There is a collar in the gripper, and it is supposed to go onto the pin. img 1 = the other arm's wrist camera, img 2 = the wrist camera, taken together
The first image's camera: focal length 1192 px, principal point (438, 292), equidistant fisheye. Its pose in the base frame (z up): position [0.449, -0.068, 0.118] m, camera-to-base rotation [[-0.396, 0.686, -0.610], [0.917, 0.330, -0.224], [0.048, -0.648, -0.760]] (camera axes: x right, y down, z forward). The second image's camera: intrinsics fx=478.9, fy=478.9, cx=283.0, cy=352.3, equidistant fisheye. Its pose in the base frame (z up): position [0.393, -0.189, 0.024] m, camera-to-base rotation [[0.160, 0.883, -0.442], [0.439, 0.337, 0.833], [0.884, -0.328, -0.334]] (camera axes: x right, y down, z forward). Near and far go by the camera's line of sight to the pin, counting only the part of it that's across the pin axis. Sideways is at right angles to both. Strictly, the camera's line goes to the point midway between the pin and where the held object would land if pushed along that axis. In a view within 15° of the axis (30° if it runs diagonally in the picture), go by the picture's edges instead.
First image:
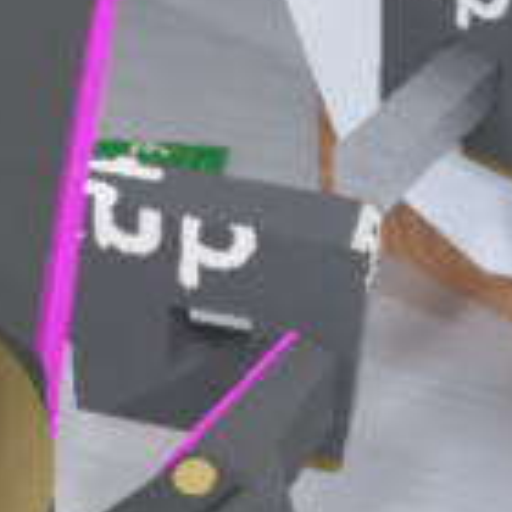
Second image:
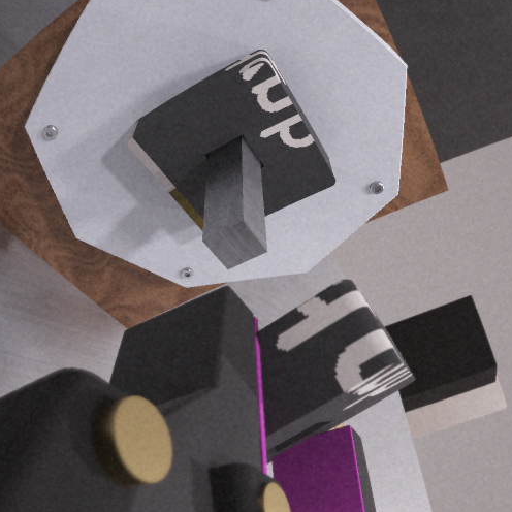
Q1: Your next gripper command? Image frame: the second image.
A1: Tilt the collar's tail end 24° left and 18° to the near side, pivoting on its leading end. Shift the collar 3.7 mm left and 0.9 mm to the far side. Then guide it straight on.
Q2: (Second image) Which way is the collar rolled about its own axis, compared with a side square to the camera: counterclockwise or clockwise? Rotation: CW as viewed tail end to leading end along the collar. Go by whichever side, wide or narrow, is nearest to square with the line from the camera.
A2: counterclockwise
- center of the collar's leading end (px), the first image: (228, 295)
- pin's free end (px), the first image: (357, 182)
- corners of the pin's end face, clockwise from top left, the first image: (332, 148), (382, 173), (381, 216), (333, 191)
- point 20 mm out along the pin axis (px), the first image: (273, 262)
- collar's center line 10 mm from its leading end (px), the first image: (209, 342)
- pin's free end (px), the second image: (235, 246)
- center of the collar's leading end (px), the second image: (262, 376)
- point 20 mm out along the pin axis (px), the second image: (236, 326)
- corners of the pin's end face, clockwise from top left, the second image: (202, 241), (243, 220), (267, 251), (227, 270)
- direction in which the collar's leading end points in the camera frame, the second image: [-0.46, -0.85, 0.25]
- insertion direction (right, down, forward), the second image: [-0.08, -0.81, 0.59]
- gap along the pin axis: 30.5 mm
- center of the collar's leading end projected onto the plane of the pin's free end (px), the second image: (254, 242)
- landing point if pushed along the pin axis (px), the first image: (363, 167)
